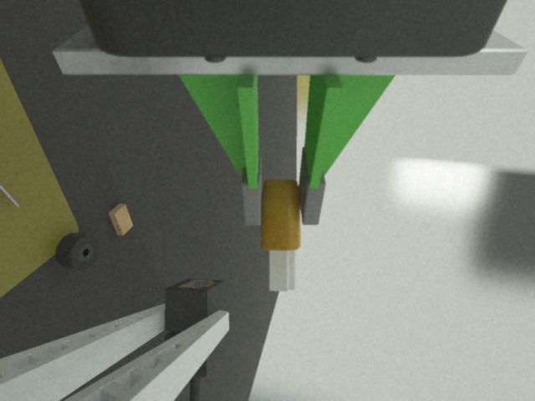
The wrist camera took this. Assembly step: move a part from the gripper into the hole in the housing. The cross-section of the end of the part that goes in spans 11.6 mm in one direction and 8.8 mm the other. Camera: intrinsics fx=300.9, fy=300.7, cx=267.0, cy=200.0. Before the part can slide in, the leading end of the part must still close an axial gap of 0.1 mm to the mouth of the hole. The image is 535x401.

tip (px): [281, 287]
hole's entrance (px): [196, 283]
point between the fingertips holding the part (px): [280, 205]
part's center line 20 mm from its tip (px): [281, 235]
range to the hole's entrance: 13.0 cm
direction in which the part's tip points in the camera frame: [0.00, 1.00, -0.05]
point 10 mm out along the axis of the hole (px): [196, 259]
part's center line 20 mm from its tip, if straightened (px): [281, 235]
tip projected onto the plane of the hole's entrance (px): [281, 287]

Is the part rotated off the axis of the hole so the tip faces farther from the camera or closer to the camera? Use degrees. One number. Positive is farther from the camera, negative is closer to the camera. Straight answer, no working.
0

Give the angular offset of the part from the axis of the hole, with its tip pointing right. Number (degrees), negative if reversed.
0

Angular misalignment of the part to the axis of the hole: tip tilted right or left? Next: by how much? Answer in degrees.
0°

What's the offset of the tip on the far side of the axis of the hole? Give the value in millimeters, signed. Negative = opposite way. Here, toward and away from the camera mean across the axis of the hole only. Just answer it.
-10.3
